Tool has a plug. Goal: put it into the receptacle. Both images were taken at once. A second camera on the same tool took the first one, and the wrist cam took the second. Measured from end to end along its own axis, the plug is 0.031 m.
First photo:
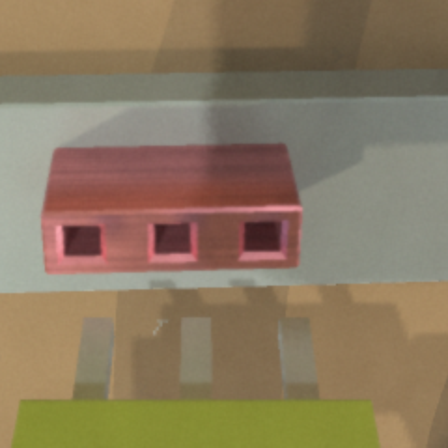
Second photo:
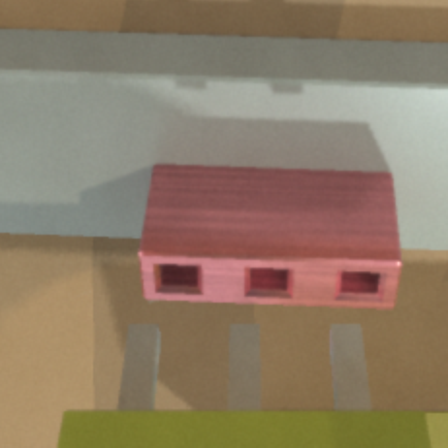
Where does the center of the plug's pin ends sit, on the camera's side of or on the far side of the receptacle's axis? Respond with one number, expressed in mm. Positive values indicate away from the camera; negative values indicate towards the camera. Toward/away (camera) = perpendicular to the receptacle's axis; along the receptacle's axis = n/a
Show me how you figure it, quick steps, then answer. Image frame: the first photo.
The first photo: leading end at (196, 327), receptacle at (172, 242)
The second photo: leading end at (244, 334), receptacle at (269, 283)
Let g be the gap along the axis, d the offset away from the first photo's camera, and s the offset to the right in the first photo
s ≈ 2.6 mm
In the first photo it looks 10.2 mm out along the axis: 0.63 g + 0.78 d - 0.01 s = 10.2
In the second photo it looks 6.0 mm out along the axis: 0.81 g - 0.58 d + 0.02 s = 6.0
Solving: g = 10.6 mm, d = 4.5 mm
Answer: 4.5

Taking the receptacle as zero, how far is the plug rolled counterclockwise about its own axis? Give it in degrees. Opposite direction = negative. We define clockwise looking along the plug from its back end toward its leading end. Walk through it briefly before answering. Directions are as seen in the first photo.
Across its leading end, its midline runs from (84, 327) to (308, 327)
Matched to the receptacle, that would run from (84, 326) to (308, 327)
So it's rolled about 0°
Answer: 0

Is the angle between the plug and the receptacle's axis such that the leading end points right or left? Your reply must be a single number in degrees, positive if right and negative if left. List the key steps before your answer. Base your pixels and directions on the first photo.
Leading end at (196, 327)
10 mm back along its center line: (196, 399)
If it were straight, that would be at (199, 392)
The difference has a component of 4.1 px left
At about 8.82 px/mm, that's 4.1 / 8.82 = 0.5 mm
Its back end leans asin(0.5 / 10) = 3° that way, so its leading end points right
Answer: 3

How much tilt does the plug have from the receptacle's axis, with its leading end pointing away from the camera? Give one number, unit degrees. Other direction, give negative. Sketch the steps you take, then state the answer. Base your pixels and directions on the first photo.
Leading end at (196, 327)
10 mm back along its center line: (196, 399)
If it were straight, that would be at (199, 392)
The difference has a component of 7.3 px away from the camera
At about 6.52 px/mm, that's 7.3 / 6.52 = 1.1 mm
Its back end leans asin(1.1 / 10) = 6° that way, so its leading end points towards the camera
Answer: -6

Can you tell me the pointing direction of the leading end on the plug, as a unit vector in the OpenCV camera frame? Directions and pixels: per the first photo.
[0.00, -0.50, 0.87]

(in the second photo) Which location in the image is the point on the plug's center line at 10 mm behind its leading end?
(244, 409)

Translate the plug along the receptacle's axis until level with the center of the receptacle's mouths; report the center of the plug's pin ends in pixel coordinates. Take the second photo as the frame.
(248, 260)

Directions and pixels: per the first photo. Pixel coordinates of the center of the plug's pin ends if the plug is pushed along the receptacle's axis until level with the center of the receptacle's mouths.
(193, 269)

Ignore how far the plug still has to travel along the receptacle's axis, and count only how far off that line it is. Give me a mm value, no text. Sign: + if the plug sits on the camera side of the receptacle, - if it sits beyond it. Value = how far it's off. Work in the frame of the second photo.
4.5

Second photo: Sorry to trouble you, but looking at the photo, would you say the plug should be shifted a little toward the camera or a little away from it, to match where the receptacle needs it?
away
